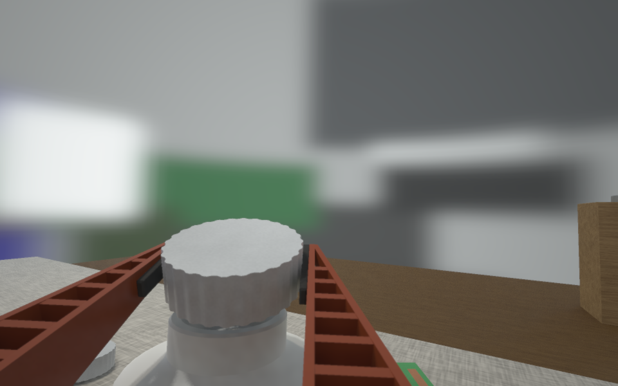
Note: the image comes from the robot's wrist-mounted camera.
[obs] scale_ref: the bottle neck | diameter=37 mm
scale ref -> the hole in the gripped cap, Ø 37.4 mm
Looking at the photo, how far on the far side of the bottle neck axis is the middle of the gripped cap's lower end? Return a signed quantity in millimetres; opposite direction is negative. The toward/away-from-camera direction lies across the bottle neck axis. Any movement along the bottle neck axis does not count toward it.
-1.4
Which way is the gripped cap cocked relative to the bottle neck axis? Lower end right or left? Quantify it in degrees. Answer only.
4° right
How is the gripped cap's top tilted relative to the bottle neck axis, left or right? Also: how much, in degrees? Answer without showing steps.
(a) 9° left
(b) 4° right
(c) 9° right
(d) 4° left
d
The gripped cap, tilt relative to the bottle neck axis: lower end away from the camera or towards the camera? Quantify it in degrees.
18° away
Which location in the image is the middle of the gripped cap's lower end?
(236, 282)
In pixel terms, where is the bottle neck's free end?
(230, 311)
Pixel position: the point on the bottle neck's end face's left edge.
(172, 314)
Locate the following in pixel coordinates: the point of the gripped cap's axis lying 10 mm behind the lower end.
(236, 254)
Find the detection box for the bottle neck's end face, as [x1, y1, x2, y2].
[171, 295, 284, 334]
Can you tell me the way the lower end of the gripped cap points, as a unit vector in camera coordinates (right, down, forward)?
[-0.04, 0.97, 0.25]
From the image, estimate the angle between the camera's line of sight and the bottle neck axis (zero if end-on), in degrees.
72
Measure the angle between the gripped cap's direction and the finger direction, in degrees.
90
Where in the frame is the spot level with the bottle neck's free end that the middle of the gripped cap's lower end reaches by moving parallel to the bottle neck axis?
(235, 312)
